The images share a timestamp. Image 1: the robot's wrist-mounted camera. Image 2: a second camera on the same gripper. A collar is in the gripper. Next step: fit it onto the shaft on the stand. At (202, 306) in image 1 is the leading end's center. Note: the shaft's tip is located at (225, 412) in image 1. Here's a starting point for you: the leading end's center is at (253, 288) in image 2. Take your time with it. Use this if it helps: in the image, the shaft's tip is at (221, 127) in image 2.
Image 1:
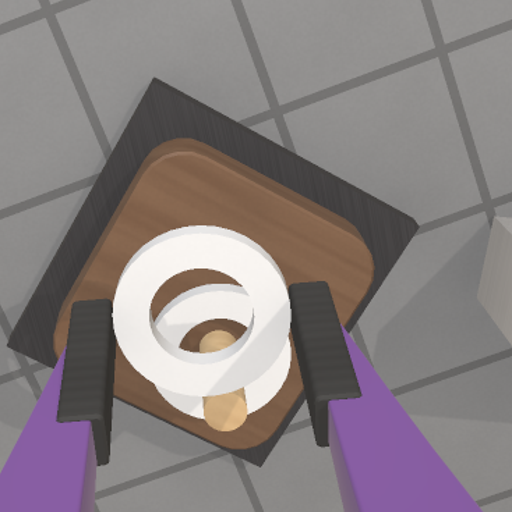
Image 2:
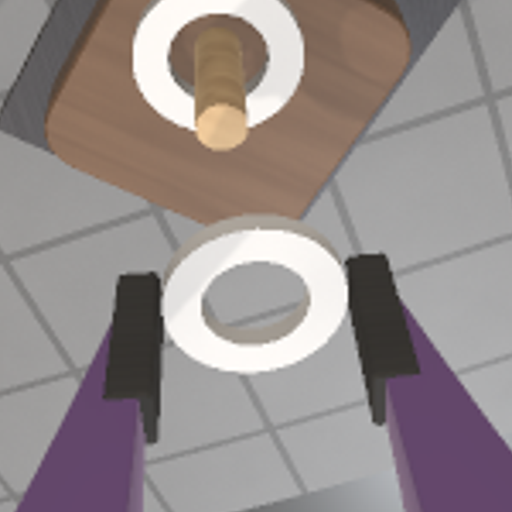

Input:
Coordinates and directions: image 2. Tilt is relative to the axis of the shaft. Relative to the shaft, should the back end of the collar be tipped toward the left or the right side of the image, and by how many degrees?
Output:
Toward the left side, 3 degrees

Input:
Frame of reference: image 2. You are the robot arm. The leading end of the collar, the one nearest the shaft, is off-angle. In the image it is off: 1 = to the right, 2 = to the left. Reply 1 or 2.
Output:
2

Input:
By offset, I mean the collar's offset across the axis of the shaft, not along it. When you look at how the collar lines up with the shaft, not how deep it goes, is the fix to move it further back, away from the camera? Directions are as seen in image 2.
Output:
No

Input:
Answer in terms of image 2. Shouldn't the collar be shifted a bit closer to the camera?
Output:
Yes

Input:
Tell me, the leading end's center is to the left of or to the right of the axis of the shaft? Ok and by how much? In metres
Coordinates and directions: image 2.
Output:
0.003 m right

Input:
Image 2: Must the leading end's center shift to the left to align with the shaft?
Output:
yes
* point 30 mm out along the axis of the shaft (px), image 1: (235, 501)
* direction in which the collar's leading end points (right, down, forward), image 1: [0.02, -0.31, 0.95]
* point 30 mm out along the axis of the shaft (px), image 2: (227, 239)
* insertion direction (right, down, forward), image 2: [-0.05, -0.55, 0.83]
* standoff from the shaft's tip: 0.009 m
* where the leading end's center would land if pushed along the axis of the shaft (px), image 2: (250, 255)
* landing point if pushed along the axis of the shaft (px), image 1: (200, 287)
